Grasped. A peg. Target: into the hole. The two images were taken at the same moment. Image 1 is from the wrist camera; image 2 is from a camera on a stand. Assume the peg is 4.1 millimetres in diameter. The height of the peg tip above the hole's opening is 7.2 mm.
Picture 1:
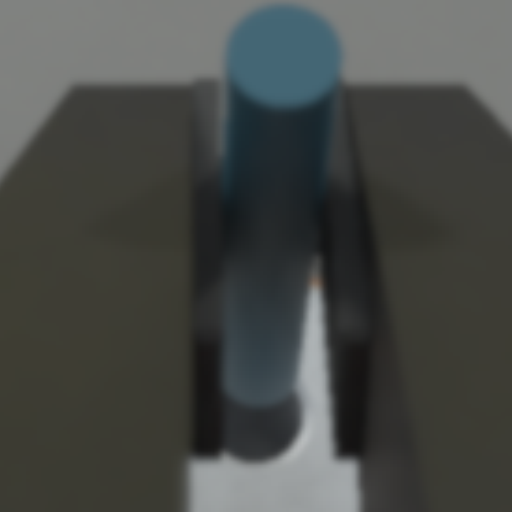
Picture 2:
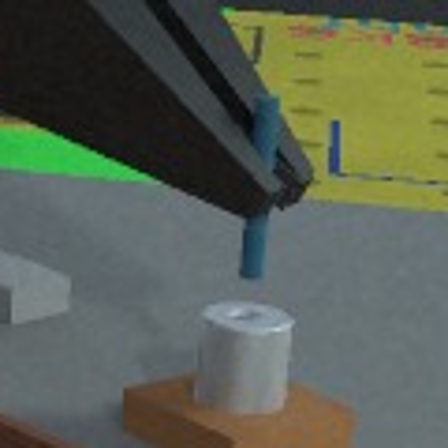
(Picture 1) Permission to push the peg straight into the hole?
Yes. It's lined up and straight, so guide it straight in.
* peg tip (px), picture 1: (258, 366)
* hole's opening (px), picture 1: (254, 412)
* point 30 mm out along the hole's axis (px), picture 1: (275, 162)
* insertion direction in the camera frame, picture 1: [0.00, 0.47, 0.88]
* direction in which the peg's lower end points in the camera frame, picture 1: [0.00, 0.47, 0.88]
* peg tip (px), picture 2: (250, 276)
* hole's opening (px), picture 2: (247, 315)
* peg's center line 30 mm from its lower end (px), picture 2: (267, 106)
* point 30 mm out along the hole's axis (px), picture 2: (263, 148)
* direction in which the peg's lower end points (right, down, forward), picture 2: [-0.05, 0.91, 0.40]
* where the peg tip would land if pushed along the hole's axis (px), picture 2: (247, 315)
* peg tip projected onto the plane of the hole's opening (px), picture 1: (254, 413)
